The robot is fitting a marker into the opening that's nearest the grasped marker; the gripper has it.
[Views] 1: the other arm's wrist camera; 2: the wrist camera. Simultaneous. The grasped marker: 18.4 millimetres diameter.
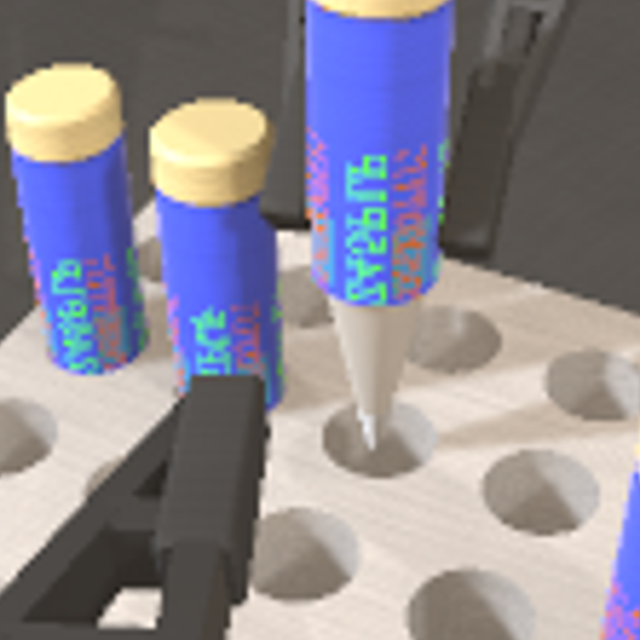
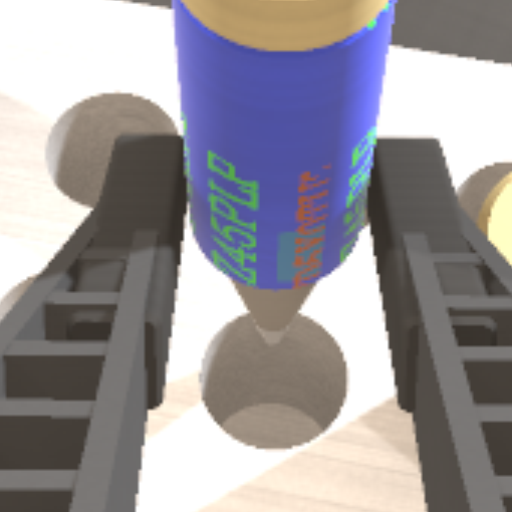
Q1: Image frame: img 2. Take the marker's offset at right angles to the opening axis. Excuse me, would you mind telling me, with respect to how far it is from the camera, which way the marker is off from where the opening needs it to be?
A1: Too far from the camera

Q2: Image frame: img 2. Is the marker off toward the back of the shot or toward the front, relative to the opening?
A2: Toward the back

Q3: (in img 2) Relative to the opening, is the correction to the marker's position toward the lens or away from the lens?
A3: Toward the lens
